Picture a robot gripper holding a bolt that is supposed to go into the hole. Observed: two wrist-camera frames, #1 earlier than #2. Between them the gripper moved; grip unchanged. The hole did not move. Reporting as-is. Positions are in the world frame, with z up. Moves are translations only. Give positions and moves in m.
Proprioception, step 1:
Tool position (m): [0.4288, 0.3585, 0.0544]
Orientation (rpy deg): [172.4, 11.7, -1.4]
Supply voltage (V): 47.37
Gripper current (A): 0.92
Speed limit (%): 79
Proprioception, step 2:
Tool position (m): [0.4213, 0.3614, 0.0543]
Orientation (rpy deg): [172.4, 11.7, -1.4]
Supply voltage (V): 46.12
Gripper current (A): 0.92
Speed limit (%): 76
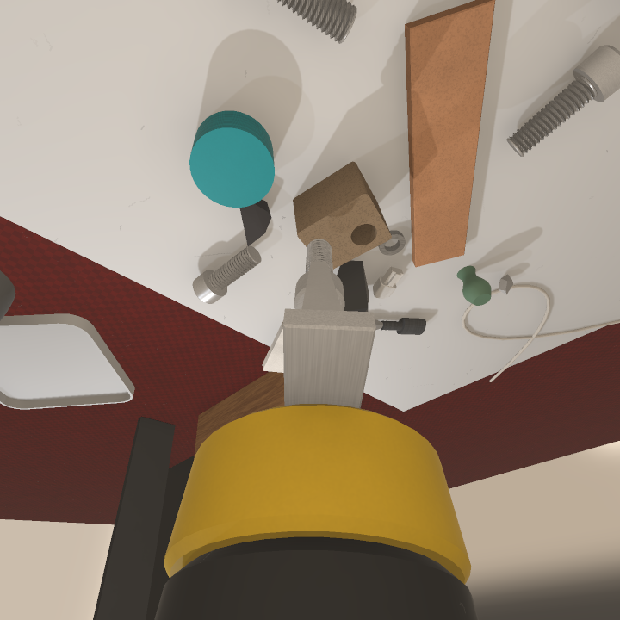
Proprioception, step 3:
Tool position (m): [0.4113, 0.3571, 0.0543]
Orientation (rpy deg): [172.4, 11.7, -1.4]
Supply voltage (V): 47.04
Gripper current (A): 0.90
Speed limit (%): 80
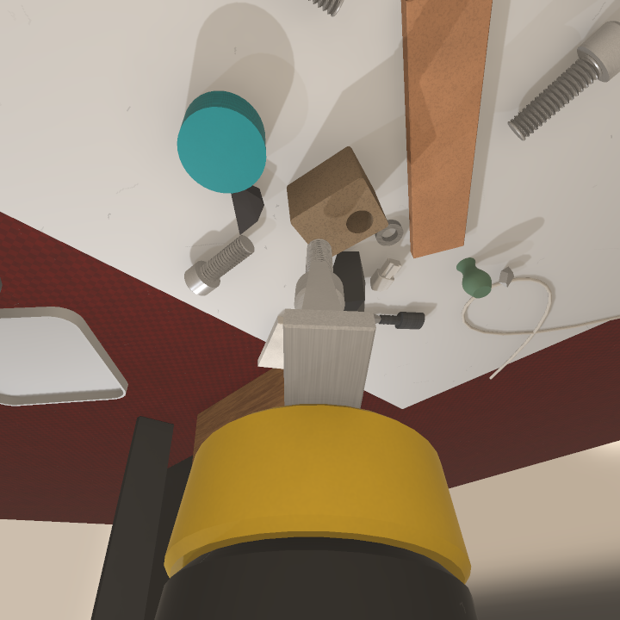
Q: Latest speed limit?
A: 80%
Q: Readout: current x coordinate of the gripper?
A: 0.4113 m
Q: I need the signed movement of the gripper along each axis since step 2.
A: [-0.0100, -0.0043, 0.0000]
